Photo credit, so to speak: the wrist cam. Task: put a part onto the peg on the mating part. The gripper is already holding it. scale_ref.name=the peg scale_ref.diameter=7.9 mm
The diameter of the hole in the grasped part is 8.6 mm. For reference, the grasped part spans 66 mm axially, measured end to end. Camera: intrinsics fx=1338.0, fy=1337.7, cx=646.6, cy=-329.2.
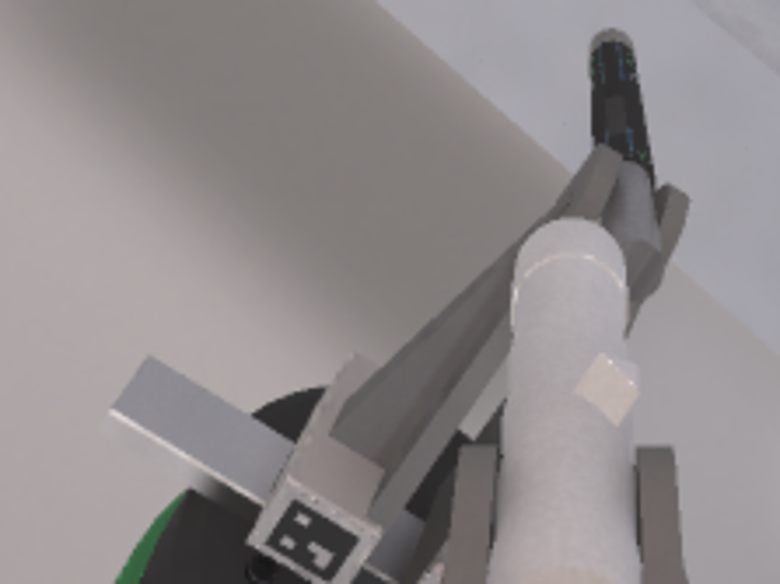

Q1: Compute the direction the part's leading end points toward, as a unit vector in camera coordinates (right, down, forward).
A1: [-0.05, 0.01, 1.00]
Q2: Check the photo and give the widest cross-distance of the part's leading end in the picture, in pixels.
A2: 112
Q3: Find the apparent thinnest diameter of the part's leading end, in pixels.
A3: 109
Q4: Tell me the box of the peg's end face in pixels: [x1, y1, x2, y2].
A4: [602, 238, 664, 301]
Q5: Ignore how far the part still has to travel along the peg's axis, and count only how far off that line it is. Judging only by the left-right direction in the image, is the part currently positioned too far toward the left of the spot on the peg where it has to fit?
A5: Yes
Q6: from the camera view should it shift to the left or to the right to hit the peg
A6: to the right
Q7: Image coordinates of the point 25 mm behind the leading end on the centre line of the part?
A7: [568, 373]
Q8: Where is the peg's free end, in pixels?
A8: [633, 270]
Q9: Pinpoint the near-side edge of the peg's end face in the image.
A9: [632, 238]
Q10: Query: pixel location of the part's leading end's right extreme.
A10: [625, 269]
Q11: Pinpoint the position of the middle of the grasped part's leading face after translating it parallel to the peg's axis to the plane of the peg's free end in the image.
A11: [570, 271]
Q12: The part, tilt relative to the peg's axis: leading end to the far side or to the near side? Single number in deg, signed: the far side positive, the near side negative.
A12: -2
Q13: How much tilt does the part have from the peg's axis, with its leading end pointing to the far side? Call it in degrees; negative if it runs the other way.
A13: -2
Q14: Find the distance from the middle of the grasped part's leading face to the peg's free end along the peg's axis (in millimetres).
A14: 0
